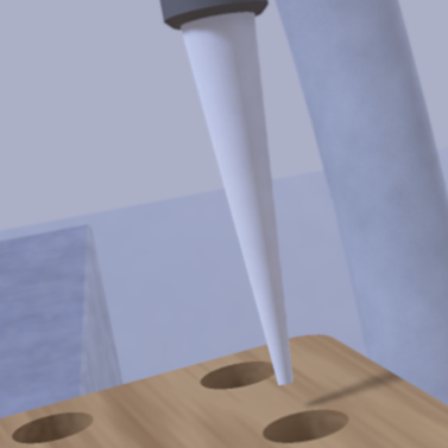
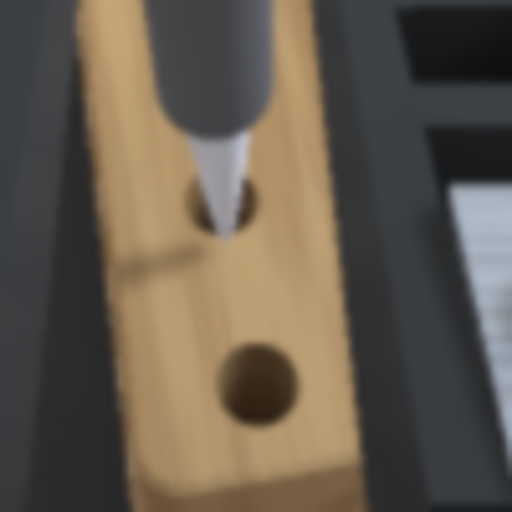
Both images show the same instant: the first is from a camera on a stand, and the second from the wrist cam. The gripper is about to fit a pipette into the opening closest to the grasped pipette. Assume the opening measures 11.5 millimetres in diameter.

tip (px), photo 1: [285, 383]
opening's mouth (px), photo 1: [305, 425]
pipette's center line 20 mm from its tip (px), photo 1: [258, 238]
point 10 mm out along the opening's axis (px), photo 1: [292, 354]
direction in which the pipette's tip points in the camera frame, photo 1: [0.18, 0.98, -0.01]
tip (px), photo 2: [225, 234]
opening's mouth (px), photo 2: [221, 201]
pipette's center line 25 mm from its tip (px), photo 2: [220, 167]
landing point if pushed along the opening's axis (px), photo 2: [226, 249]
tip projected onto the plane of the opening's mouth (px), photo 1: [290, 409]

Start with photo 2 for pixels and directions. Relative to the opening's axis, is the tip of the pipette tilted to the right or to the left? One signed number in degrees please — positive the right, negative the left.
1

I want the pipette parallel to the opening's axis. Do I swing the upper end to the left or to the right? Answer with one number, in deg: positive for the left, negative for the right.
-1

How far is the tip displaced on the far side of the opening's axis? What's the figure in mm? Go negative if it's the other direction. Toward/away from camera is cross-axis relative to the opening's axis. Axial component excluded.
-7.8

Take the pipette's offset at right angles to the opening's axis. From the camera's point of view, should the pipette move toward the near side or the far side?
Toward the far side.

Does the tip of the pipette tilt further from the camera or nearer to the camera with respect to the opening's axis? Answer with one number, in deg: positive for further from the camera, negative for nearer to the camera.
13

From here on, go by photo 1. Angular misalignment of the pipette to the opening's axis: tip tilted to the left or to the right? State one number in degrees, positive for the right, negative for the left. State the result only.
1
